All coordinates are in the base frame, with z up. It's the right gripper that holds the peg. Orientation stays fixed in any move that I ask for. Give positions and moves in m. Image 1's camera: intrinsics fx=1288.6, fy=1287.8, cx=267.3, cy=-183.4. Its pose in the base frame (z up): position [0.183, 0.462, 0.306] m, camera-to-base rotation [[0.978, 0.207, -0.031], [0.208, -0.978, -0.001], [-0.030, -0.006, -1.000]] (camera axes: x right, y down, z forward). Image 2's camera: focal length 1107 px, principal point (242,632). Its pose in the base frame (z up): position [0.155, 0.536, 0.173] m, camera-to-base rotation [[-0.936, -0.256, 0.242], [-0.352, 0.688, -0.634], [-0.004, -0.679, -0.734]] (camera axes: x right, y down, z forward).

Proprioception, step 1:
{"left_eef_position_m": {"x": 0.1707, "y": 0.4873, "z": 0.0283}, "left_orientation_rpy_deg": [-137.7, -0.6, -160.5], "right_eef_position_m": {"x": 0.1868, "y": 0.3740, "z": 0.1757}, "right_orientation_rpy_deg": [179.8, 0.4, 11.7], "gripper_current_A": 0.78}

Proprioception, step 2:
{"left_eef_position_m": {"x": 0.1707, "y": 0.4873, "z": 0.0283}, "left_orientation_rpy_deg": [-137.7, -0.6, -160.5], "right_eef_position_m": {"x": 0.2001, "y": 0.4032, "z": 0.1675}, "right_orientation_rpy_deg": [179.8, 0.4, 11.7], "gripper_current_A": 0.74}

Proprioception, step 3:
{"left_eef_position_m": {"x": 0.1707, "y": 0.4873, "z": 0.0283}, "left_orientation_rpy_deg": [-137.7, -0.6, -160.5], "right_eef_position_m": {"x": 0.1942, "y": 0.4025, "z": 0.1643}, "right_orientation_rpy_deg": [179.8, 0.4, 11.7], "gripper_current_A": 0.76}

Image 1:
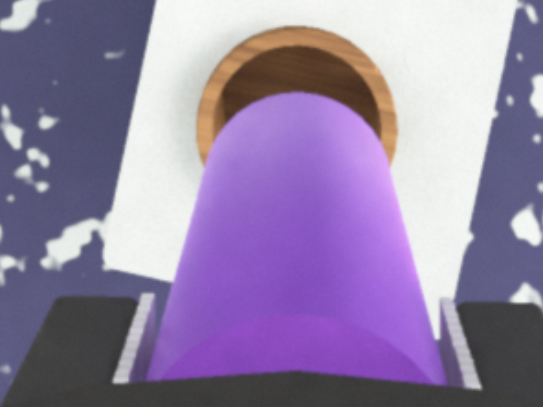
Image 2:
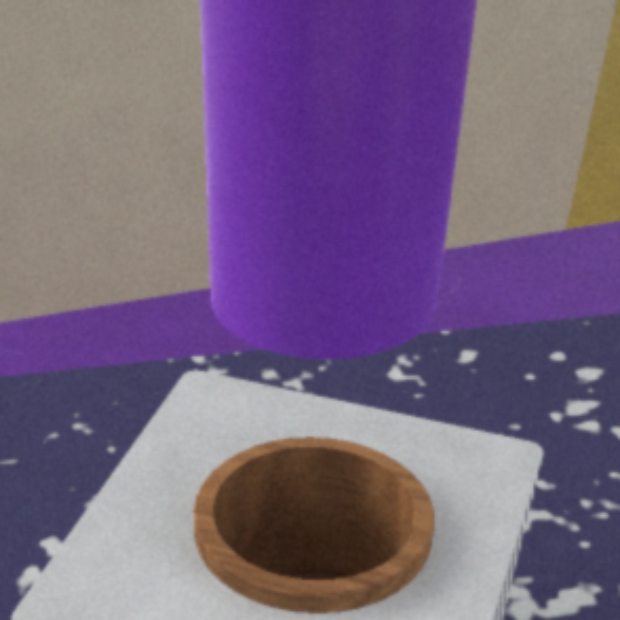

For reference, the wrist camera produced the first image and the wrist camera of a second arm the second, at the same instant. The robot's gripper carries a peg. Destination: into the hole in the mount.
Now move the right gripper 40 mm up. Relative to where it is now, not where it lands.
{"x": 0.0000, "y": 0.0000, "z": 0.0400}
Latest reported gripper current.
0.76 A
